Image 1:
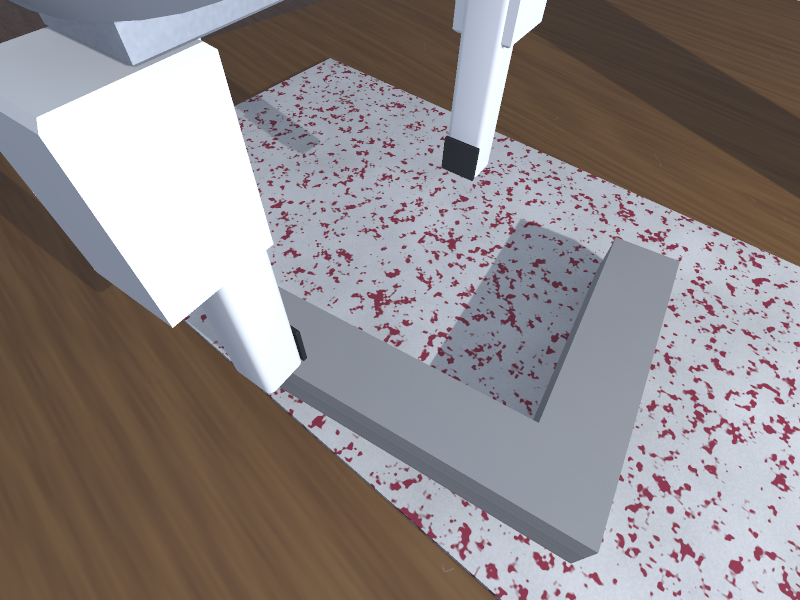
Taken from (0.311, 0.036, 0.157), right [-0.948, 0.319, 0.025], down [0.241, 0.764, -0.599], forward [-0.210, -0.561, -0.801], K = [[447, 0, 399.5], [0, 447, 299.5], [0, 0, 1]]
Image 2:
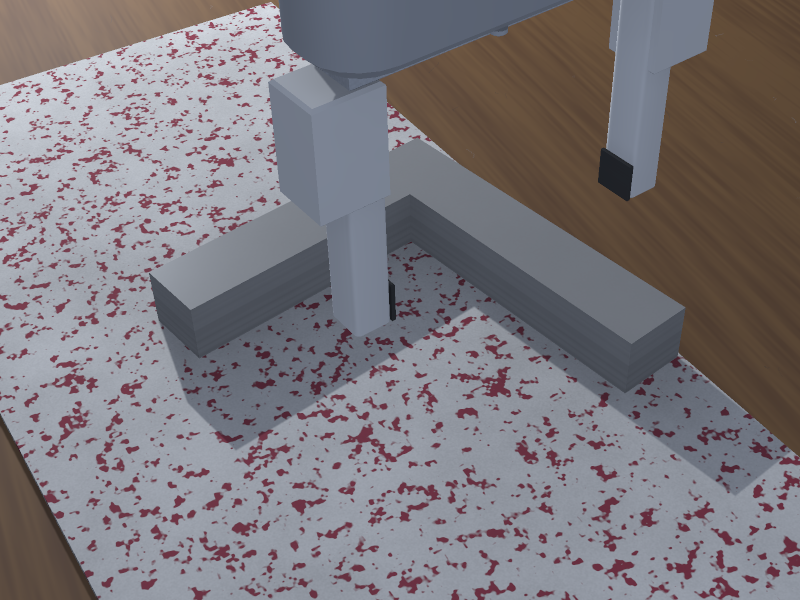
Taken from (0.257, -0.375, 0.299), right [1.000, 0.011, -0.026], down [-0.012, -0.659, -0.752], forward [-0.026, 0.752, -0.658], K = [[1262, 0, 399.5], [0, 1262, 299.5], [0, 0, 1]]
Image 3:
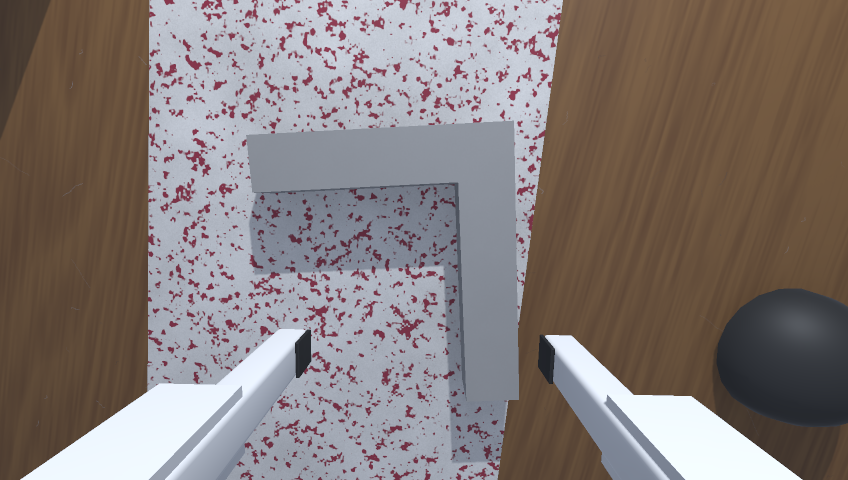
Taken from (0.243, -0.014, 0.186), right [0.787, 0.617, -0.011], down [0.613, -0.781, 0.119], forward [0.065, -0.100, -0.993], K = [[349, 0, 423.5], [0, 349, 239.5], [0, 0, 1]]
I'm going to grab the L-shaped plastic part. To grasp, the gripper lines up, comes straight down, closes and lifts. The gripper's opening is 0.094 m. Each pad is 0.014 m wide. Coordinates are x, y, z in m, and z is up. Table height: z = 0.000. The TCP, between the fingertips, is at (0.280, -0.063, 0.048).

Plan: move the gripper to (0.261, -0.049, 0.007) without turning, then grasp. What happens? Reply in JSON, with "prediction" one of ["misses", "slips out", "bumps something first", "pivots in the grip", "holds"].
{"prediction": "bumps something first"}
